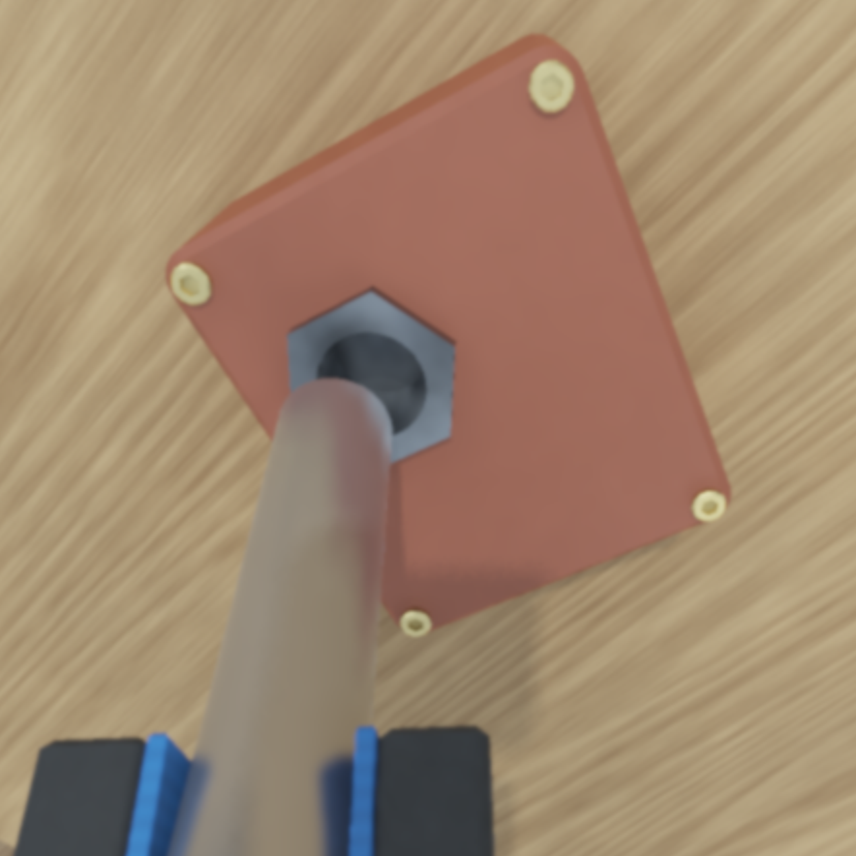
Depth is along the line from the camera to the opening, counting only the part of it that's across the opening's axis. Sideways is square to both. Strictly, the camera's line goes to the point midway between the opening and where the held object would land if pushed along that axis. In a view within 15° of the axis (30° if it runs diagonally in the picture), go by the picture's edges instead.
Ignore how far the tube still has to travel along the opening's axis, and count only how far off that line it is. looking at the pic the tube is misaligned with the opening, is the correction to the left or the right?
to the right
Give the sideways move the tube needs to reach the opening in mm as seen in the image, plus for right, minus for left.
+3.9 mm
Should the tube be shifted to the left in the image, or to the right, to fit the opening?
It should be shifted to the right.
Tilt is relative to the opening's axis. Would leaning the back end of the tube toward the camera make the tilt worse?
No
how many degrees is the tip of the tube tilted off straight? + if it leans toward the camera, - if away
+6°
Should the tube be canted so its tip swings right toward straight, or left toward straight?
Right
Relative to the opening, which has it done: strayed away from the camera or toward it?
away
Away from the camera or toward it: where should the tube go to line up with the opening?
Toward it
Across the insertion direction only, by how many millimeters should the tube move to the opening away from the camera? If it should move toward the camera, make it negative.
-3.5 mm
